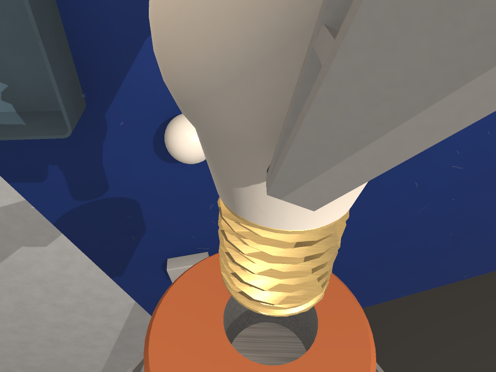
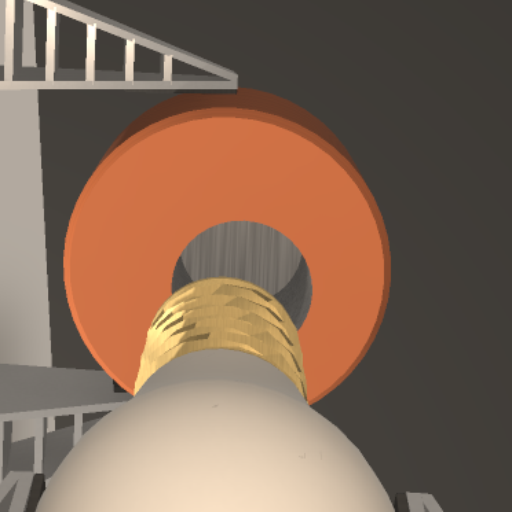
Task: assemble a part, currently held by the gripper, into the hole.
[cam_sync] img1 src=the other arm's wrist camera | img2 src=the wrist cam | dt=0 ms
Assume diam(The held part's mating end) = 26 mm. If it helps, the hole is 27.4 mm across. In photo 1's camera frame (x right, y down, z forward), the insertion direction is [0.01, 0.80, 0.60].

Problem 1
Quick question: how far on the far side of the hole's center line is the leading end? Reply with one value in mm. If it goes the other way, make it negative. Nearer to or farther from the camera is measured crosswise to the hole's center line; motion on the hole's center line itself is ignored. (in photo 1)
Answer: -3.3

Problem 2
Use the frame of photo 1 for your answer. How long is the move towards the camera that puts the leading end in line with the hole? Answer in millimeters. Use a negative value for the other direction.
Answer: -3.3

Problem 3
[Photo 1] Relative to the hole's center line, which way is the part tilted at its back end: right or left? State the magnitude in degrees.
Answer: Right, 2°

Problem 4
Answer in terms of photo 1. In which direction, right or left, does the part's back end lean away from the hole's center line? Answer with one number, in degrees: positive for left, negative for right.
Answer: -2

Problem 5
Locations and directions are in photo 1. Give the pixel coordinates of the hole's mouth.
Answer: (270, 316)

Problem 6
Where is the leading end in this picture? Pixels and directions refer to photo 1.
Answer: (274, 270)

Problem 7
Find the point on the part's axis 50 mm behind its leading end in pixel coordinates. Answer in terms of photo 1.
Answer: (300, 50)

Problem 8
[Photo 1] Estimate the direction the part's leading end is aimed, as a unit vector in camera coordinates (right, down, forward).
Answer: [-0.03, 0.80, 0.60]

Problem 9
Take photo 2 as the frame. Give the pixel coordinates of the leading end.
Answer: (222, 346)

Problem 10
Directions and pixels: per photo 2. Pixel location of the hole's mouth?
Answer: (241, 289)

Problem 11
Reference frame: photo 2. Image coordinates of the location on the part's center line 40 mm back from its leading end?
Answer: (217, 506)

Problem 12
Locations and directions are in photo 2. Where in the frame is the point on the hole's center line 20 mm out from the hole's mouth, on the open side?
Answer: (242, 333)

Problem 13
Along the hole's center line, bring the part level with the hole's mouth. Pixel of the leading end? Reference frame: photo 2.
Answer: (224, 288)

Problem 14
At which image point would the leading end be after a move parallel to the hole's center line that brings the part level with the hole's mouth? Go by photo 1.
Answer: (270, 327)
